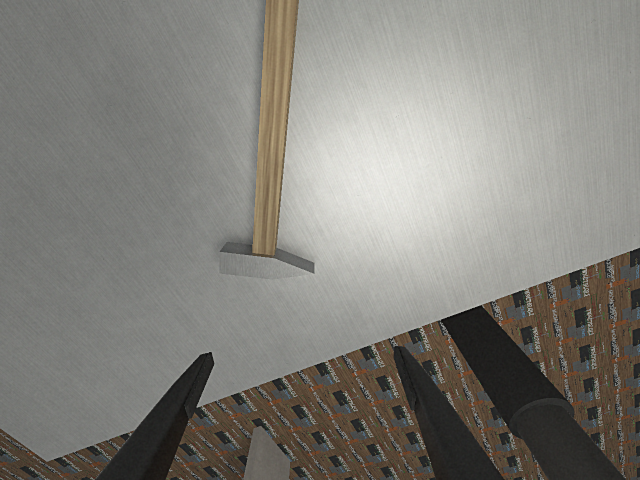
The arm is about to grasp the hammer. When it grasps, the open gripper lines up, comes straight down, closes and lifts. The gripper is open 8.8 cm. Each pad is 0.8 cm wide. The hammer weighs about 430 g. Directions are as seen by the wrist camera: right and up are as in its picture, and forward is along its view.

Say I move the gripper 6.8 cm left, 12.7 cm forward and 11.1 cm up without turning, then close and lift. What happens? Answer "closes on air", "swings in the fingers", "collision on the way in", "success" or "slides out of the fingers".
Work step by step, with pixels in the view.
Open fingertips: (192, 183) and (286, 179)
Their height above the table: 1.6 cm
Way in: clear.
The fingers overlap it by 0.3 cm from their tips.
Width at the pads: 2.2 cm
Once gripped, the pads press on it about 5° from head-on.
Weight: about 430 g
Center of mass: (261, 248), 7.3 cm horizontally from the middle of where it's gripped
That's more twist than the pads can resist.
Answer: swings in the fingers

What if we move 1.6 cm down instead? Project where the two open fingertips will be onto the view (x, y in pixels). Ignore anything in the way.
(213, 390) and (393, 384)

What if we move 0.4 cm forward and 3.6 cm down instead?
(216, 426) and (391, 420)

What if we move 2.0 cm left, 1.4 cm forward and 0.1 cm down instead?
(186, 348) and (349, 342)

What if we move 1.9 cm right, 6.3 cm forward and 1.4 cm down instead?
(273, 340) and (397, 335)

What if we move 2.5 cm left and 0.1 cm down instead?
(163, 358) and (343, 352)

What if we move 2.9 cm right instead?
(271, 357) and (452, 351)

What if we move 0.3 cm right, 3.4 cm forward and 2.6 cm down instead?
(239, 377) and (383, 371)

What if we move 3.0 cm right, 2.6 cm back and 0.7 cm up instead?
(264, 367) and (486, 359)
